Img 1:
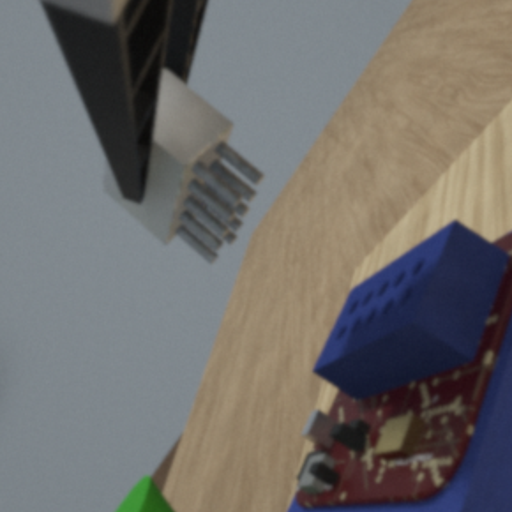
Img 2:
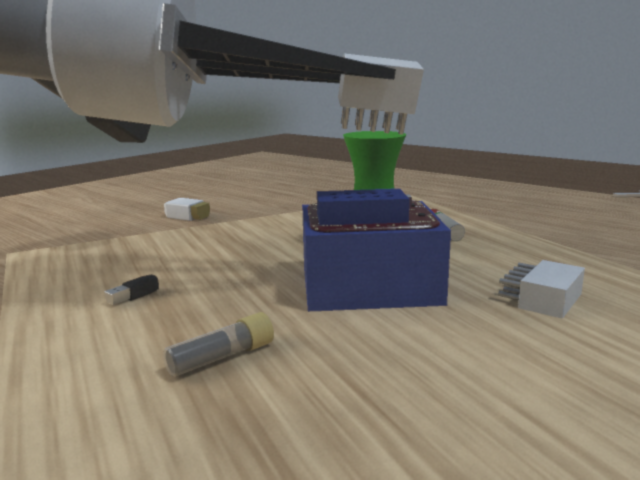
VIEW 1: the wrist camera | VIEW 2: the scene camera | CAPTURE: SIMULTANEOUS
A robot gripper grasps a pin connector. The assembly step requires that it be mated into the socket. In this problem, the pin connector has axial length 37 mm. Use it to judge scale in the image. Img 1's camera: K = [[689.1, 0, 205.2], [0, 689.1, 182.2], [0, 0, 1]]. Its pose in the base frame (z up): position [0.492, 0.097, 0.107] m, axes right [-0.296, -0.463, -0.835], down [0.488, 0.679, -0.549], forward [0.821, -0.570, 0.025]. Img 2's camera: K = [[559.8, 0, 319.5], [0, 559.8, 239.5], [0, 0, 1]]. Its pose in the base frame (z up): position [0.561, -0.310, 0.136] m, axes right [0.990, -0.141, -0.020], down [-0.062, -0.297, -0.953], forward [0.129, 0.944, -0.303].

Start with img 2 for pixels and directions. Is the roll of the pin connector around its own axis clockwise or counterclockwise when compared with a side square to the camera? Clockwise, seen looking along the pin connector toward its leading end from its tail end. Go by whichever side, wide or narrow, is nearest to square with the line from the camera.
counterclockwise
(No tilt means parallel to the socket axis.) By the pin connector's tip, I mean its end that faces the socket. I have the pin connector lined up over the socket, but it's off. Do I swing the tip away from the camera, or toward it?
Toward the camera.
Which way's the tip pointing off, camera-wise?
Away from the camera.
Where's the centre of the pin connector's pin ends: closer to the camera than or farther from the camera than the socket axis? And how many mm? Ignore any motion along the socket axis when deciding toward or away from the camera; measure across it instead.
0.6 mm farther
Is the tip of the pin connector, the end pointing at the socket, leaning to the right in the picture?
No
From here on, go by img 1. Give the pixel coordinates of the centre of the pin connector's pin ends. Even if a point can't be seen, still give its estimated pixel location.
(236, 222)
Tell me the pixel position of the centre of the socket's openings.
(376, 302)
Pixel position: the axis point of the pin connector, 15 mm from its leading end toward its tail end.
(191, 184)
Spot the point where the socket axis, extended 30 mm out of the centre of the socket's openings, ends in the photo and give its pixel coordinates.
(271, 232)
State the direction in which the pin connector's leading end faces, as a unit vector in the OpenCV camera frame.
[0.74, 0.63, -0.24]
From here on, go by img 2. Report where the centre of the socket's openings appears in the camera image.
(361, 194)
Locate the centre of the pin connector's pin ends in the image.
(371, 128)
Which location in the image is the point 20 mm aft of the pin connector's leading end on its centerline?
(377, 93)
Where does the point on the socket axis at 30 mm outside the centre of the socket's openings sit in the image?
(361, 143)
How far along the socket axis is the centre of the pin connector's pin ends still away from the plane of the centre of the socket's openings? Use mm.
38.1 mm
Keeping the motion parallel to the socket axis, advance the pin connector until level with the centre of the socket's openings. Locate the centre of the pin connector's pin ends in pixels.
(371, 194)
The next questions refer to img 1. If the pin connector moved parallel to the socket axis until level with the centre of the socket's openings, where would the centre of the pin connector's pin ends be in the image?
(365, 308)
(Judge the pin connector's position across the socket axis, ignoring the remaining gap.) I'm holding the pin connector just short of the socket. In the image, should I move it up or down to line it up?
up
